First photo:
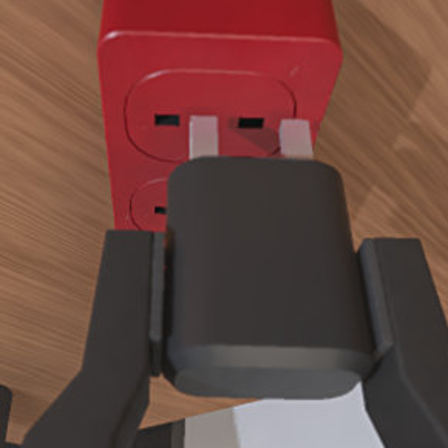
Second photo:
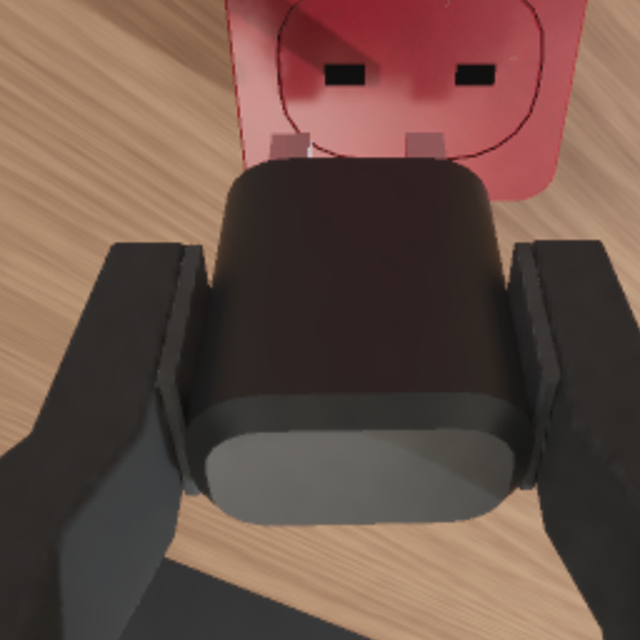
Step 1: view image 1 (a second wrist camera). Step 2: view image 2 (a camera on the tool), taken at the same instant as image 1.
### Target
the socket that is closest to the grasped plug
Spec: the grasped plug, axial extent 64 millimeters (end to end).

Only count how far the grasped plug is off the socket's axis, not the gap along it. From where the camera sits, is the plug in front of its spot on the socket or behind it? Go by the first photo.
in front
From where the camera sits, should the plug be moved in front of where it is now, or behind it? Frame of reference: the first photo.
behind
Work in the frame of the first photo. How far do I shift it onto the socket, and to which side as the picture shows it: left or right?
10 mm to the left
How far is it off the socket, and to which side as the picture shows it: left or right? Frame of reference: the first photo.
10 mm to the right
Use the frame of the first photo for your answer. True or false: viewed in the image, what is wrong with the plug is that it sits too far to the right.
True
